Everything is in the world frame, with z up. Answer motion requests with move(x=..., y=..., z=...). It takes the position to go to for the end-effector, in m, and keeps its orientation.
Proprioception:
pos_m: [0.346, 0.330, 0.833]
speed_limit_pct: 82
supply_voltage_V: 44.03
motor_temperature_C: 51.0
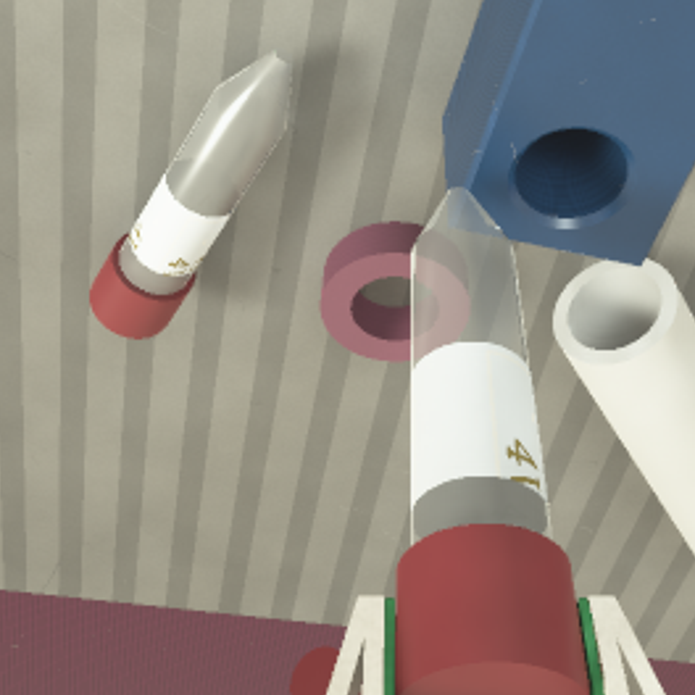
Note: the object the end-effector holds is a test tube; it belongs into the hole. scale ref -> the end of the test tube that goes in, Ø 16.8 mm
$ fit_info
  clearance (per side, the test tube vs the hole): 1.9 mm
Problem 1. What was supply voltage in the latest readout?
44.03 V
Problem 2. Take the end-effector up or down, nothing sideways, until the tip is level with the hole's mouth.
move(x=0.346, y=0.330, z=0.828)
